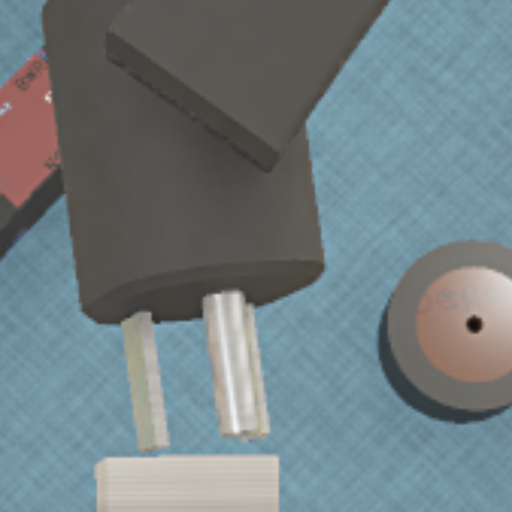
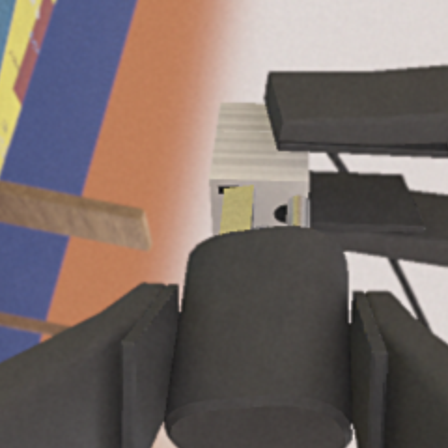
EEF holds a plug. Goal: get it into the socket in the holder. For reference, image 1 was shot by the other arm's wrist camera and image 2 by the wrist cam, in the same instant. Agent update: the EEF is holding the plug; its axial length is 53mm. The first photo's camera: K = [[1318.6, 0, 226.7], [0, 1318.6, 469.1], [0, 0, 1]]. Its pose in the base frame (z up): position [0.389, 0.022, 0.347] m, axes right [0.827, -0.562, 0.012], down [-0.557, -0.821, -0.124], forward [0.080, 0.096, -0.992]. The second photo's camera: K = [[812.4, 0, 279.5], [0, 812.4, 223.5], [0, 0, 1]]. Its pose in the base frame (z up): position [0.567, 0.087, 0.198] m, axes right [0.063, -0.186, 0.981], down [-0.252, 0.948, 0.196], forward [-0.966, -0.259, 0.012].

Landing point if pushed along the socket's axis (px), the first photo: (221, 458)
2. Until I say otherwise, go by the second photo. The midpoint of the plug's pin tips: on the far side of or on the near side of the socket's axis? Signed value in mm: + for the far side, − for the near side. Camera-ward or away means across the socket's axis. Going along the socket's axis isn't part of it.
-4.4
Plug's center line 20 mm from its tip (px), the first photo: (197, 267)
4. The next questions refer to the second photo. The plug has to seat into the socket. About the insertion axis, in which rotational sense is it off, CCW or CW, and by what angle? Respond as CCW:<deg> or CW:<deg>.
CCW:14
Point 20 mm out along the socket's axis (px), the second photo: (254, 280)
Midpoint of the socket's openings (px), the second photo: (259, 213)
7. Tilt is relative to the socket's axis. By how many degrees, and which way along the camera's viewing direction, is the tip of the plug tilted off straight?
7° toward the camera
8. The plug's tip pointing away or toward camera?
toward
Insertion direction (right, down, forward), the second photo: [0.03, -0.67, 0.74]
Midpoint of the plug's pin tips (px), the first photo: (221, 441)
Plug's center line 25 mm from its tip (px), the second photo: (265, 301)
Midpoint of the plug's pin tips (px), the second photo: (271, 205)
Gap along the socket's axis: 2.0 mm
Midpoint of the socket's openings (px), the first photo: (181, 460)
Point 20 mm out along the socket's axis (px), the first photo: (178, 287)
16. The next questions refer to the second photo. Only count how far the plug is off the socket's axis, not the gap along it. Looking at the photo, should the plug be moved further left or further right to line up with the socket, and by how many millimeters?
Further left, 2.5 mm
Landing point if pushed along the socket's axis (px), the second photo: (272, 198)
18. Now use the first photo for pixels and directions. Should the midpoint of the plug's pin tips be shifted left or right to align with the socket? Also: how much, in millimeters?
4.6 mm left
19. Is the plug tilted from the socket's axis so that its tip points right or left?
Right
